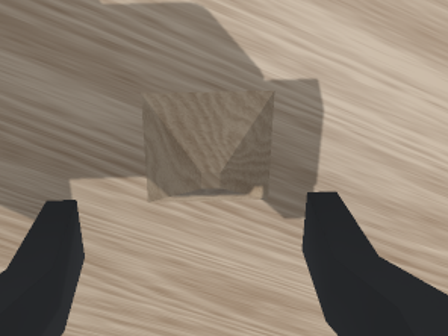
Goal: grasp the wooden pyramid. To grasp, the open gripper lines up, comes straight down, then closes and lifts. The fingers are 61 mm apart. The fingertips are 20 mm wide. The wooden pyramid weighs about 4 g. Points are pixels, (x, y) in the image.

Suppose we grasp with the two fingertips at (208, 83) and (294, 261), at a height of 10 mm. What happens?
It slips out of the fingers as they lift.
